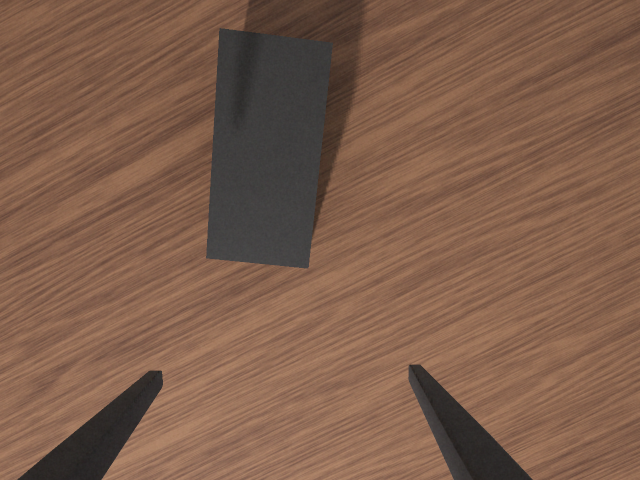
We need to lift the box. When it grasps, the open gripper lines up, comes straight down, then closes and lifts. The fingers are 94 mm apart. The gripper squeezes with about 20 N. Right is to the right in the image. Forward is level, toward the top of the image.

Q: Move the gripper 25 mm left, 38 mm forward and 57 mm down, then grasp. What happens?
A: It's held firmly, and lifts cleanly.

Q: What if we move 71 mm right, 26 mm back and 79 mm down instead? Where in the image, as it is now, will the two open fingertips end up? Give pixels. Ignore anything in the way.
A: [334, 343] and [486, 340]

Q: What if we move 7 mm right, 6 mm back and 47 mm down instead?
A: [213, 337] and [397, 333]

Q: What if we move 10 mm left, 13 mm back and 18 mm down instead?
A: [158, 382] and [373, 377]
